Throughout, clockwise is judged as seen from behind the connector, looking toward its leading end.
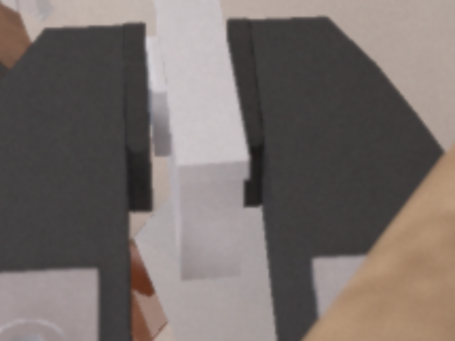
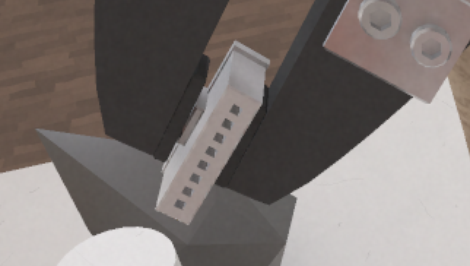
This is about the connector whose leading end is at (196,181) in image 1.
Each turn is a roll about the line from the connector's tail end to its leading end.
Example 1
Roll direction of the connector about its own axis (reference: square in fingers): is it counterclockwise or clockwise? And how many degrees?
3° counterclockwise
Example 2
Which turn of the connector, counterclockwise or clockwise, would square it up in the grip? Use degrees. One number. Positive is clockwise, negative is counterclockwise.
3
